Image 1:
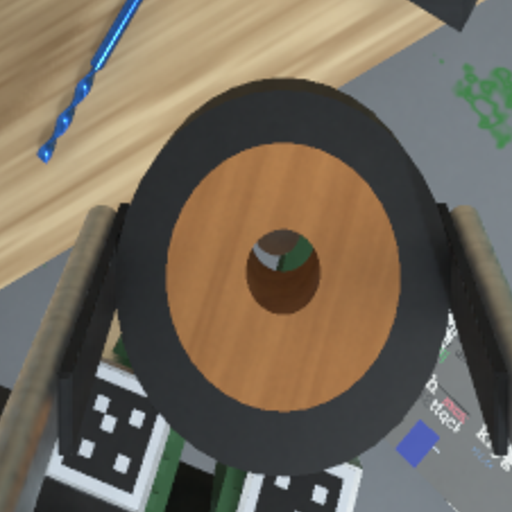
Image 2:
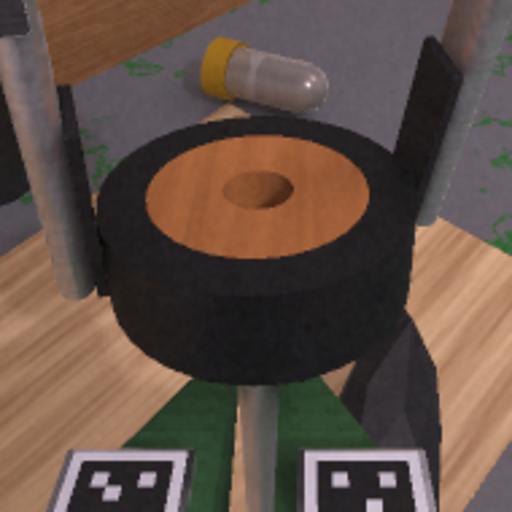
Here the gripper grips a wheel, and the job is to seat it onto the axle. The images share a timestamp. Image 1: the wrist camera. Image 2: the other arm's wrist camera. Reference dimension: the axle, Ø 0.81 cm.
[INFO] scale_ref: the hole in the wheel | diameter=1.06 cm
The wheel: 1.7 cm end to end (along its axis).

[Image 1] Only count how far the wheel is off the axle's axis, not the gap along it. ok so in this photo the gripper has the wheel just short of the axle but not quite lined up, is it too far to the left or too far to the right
too far to the right
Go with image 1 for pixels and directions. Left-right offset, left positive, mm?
-1.0 mm
